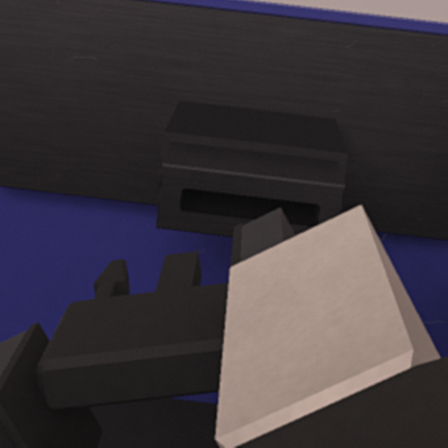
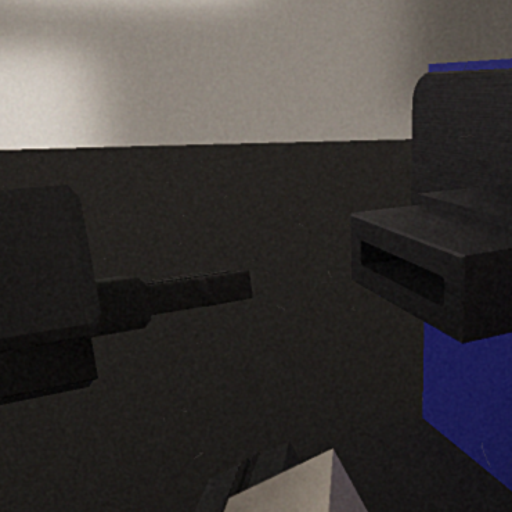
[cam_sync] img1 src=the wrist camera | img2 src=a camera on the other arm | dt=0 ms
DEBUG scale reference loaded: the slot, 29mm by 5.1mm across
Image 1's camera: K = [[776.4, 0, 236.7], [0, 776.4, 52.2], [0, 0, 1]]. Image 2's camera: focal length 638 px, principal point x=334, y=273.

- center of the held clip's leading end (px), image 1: x=184, y=263
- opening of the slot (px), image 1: x=249, y=207
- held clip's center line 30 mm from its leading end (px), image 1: x=162, y=360
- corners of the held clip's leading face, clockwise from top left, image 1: x=109, y=260, x=255, y=242, x=259, y=266, x=113, y=284
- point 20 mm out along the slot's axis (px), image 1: x=247, y=247
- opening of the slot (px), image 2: x=397, y=270
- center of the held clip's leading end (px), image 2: x=230, y=283
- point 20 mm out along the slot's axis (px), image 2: x=293, y=287
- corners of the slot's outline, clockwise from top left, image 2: x=360, y=239, x=444, y=277, x=444, y=308, x=360, y=264
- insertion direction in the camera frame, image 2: [0.91, -0.14, 0.40]
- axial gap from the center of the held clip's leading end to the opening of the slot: 27.7 mm
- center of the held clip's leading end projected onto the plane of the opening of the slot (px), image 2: x=369, y=261
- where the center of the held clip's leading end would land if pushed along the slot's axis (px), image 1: x=198, y=206

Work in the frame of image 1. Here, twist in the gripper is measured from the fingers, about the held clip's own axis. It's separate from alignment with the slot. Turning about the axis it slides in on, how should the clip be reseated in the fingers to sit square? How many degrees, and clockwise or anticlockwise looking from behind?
19 degrees anticlockwise

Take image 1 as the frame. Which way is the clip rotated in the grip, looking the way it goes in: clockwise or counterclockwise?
clockwise

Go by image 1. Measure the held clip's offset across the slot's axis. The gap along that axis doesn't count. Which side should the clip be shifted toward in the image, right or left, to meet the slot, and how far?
Right, 10.6 mm

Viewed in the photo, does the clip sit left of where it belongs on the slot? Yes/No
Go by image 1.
Yes

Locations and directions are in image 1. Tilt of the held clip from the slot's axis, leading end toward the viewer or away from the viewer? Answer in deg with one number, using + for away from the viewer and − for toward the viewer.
0

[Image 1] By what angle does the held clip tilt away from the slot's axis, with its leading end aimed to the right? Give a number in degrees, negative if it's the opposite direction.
0

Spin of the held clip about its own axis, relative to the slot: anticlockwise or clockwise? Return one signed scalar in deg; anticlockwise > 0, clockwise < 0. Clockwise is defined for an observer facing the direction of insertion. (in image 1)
15

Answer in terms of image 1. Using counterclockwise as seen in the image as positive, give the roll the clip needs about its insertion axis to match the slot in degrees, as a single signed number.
-15
